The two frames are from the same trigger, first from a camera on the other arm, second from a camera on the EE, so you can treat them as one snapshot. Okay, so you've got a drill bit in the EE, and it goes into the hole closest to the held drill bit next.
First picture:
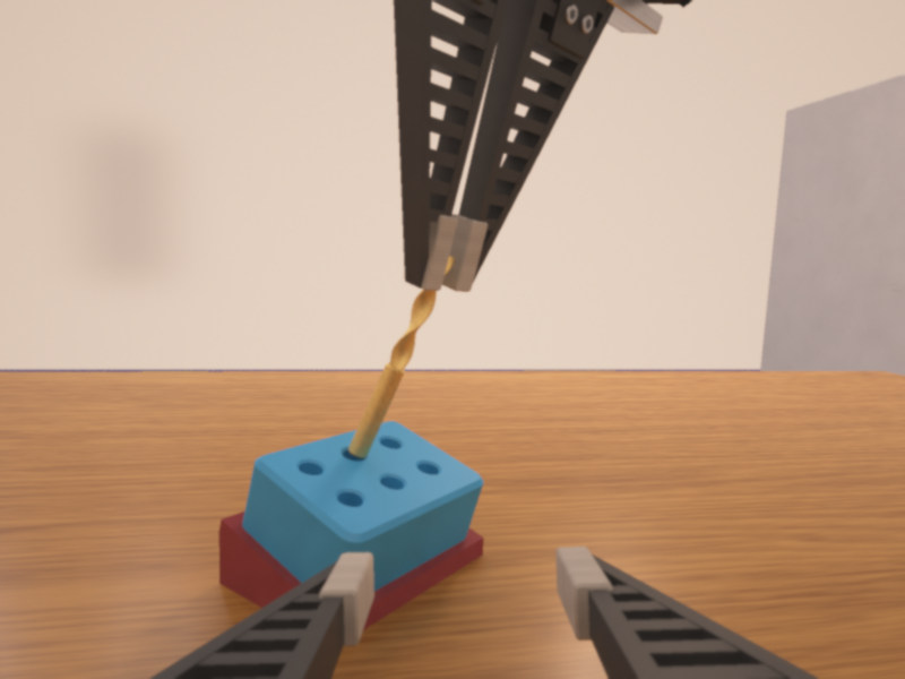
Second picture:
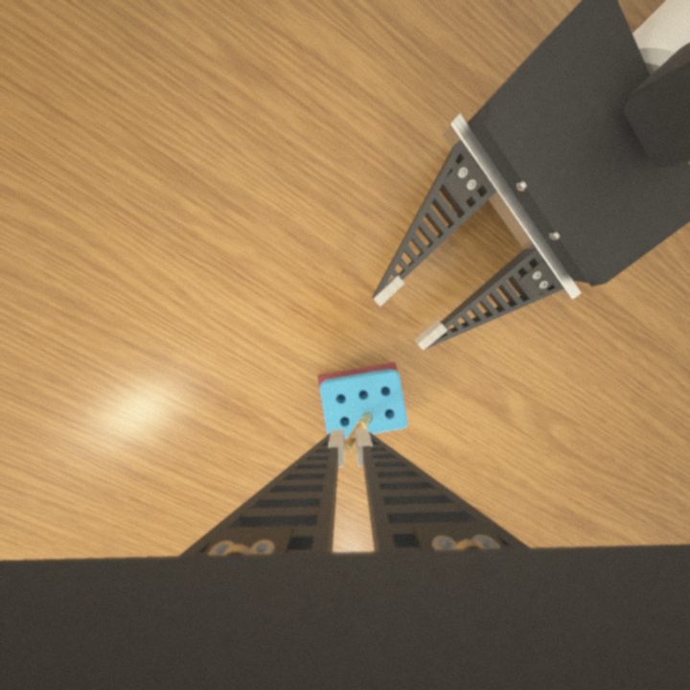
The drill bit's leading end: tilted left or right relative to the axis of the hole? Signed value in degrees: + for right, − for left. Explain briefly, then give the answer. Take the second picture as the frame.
Leading end at (367, 416)
50 mm back along its center line: (354, 436)
If it were straight, that would be at (374, 437)
The difference has a component of 20.1 px left
At about 1.82 px/mm, that's 20.1 / 1.82 = 11.0 mm
Its back end leans asin(11.0 / 50) = 13° that way, so its leading end points right
Answer: 13

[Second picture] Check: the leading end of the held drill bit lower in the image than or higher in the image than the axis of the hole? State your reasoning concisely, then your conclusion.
Leading end at (367, 416), hole at (367, 417)
Gap along the axis ≈ 0.7 mm
Pushed straight in, it lands at (367, 416)
Its miss has a component of 1.8 px up in the image
Scale that way ≈ 1.36 px/mm
Offset = 1.8 / 1.36 = 1.3 mm
Answer: higher
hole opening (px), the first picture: (354, 453)
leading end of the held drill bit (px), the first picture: (357, 453)
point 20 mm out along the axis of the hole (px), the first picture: (368, 396)
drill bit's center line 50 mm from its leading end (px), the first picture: (422, 307)
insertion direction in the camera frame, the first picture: [-0.26, 0.92, 0.29]
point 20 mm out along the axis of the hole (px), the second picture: (369, 424)
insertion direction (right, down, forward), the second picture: [0.01, 0.05, 1.00]
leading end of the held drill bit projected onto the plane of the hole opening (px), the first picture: (356, 455)

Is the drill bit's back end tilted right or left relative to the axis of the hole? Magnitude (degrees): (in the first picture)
right, 10 degrees

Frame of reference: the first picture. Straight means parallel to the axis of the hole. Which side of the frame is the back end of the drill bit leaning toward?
Right
